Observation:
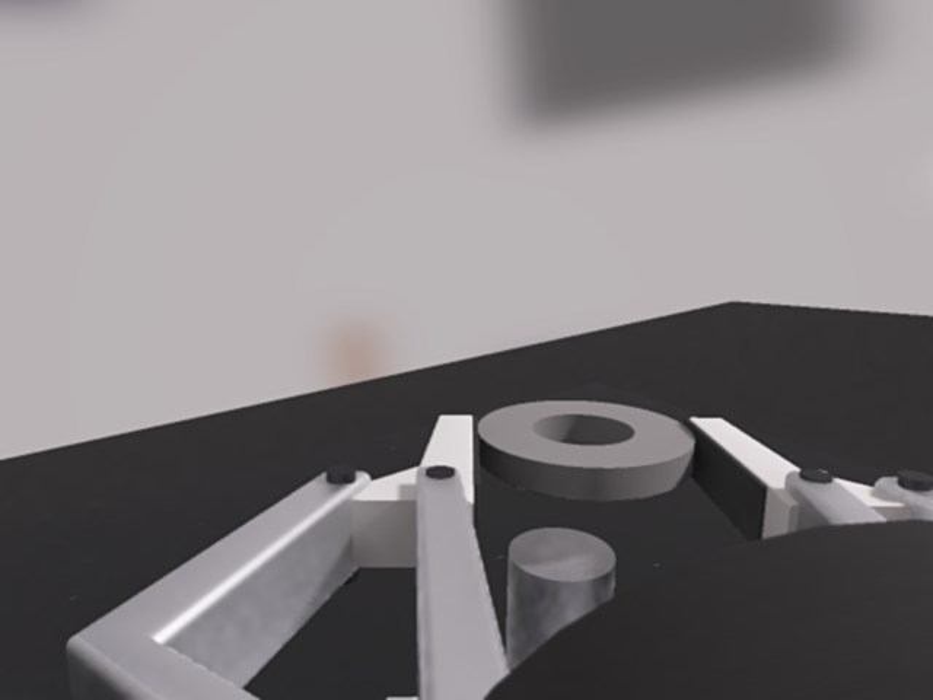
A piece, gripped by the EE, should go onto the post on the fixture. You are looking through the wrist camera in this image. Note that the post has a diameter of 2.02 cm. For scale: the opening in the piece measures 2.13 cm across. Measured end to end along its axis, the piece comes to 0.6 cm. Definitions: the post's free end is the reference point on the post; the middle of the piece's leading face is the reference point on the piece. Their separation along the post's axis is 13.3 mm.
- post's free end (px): (561, 552)
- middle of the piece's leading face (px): (581, 457)
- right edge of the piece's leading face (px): (691, 464)
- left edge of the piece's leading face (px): (478, 450)
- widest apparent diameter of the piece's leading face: 216 px
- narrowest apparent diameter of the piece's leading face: 74 px
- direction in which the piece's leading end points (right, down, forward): [0.00, 0.98, 0.19]
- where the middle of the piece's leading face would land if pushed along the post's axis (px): (579, 515)
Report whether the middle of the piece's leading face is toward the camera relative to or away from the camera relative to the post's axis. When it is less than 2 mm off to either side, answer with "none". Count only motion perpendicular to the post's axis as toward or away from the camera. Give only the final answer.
away
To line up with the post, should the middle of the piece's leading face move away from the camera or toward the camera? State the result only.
toward
